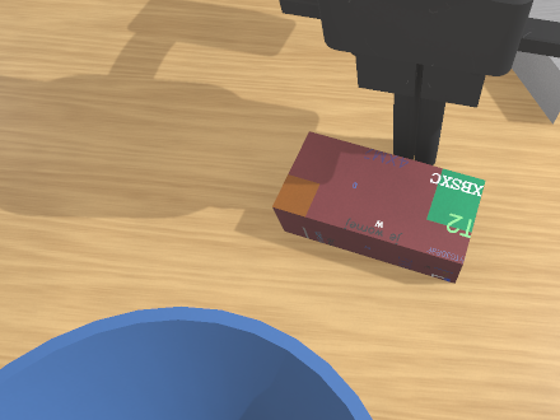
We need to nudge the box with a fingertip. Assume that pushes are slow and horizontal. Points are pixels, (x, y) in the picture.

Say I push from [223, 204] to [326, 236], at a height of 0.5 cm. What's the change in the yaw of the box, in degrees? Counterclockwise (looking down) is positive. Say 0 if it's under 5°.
16
